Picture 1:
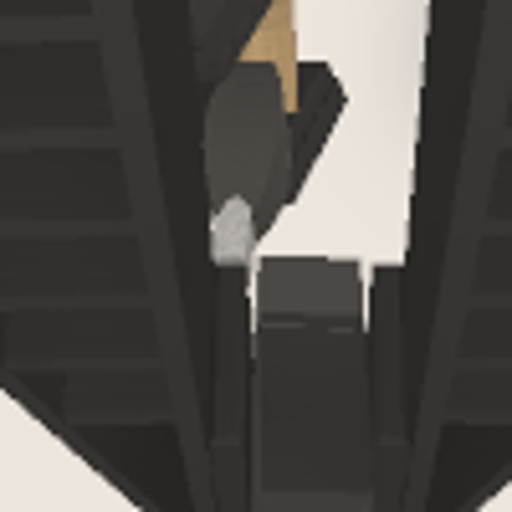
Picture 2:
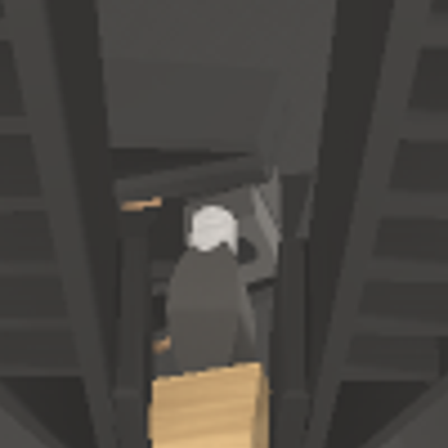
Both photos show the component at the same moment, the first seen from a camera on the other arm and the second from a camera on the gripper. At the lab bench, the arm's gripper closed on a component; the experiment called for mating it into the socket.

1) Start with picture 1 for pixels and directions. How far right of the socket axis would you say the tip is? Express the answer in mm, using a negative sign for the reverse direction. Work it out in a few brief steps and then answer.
Tip at (232, 273), socket at (306, 291)
Gap along the axis ≈ 2.0 mm
Pushed straight in, it lands at (232, 291)
Its miss has a component of 74.0 px left
Scale that way ≈ 12.51 px/mm
Offset = 74.0 / 12.51 = 5.9 mm
So: -5.9
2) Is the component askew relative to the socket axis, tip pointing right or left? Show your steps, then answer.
Tip at (232, 273)
30 mm back along its center line: (262, 37)
If it were straight, that would be at (237, 43)
The difference has a component of 24.6 px right
At about 10.68 px/mm, that's 24.6 / 10.68 = 2.3 mm
Its back end leans asin(2.3 / 30) = 4° that way, so its tip points left
So: left
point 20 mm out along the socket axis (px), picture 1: (302, 126)
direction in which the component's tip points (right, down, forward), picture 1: [-0.06, 0.84, -0.55]
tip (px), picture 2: (213, 222)
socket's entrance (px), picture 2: (233, 255)
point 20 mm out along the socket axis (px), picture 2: (234, 379)
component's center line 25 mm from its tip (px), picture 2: (210, 401)
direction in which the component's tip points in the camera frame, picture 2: [0.03, -0.77, 0.63]
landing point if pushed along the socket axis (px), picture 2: (213, 211)
